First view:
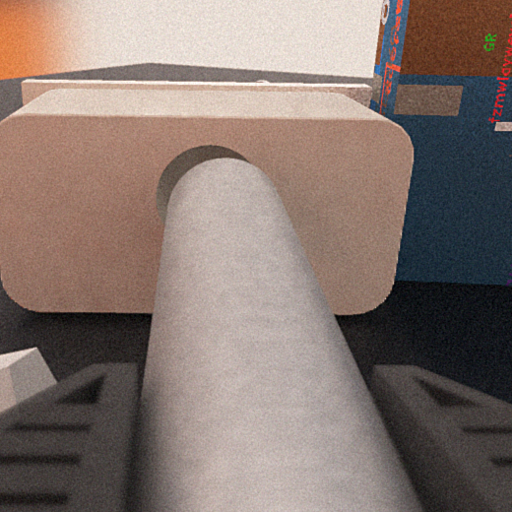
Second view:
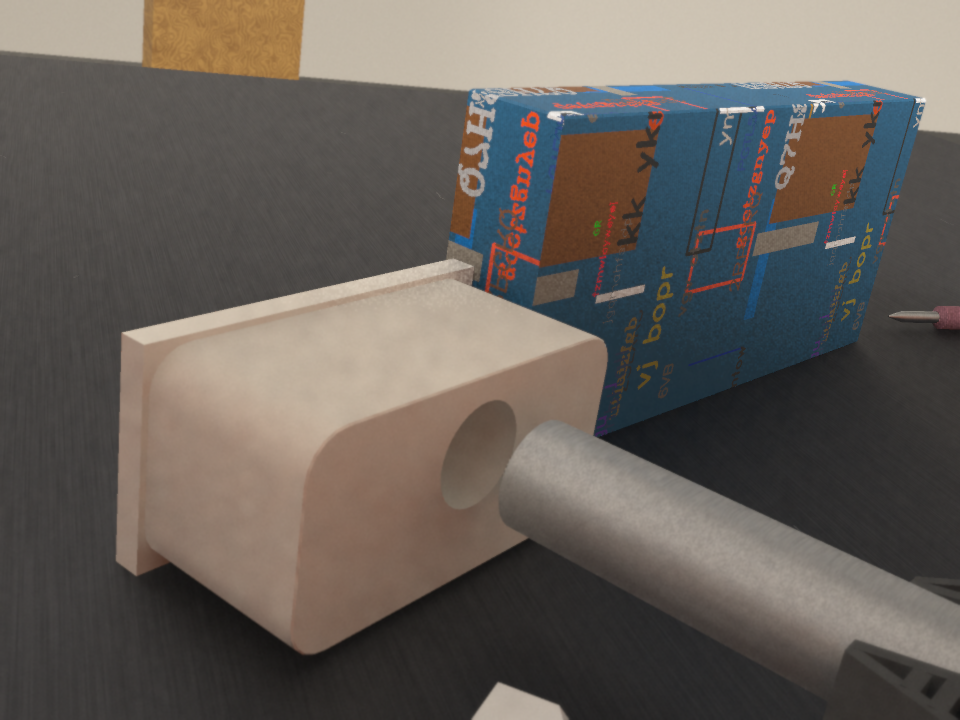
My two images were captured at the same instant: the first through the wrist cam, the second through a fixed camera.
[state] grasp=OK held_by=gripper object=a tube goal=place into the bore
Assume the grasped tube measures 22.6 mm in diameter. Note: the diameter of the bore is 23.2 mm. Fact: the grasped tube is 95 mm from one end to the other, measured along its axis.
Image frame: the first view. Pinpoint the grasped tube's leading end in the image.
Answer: (224, 214)
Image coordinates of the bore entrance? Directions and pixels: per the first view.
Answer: (209, 198)
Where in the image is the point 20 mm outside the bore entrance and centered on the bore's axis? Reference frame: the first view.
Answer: (213, 228)
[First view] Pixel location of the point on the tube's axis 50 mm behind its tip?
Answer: (241, 333)
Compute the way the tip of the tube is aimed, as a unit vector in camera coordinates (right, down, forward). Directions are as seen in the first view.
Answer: [0.01, -0.39, 0.92]
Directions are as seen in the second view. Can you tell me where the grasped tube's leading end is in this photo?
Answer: (536, 474)
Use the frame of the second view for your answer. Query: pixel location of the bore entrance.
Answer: (479, 455)
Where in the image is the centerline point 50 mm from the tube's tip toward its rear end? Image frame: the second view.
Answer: (770, 592)
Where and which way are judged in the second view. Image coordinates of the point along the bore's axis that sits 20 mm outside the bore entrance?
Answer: (561, 496)
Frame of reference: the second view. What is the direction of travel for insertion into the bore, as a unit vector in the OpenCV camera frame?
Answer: [-0.77, -0.34, 0.55]
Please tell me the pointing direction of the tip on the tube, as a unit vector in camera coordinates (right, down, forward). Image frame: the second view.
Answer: [-0.75, -0.34, 0.56]
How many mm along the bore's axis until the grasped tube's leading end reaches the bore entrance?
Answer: 12 mm
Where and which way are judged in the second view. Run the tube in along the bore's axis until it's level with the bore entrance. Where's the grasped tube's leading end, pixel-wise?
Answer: (487, 450)
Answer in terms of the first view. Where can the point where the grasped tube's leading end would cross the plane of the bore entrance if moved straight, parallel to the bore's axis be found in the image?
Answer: (220, 197)
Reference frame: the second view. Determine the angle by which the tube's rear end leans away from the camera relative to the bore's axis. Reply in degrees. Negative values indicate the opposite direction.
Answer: -1
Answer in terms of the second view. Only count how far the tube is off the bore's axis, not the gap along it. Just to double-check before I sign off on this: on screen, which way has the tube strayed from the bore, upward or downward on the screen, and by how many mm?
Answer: Upward, 2 mm
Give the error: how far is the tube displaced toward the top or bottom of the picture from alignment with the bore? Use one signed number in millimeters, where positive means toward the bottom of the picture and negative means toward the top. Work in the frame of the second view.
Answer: -2 mm
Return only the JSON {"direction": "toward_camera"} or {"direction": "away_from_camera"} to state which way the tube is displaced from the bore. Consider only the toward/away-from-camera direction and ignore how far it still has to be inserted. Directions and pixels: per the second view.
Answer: {"direction": "away_from_camera"}
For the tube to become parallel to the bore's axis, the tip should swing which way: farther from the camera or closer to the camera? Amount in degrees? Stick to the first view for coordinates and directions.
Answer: Closer, 1°
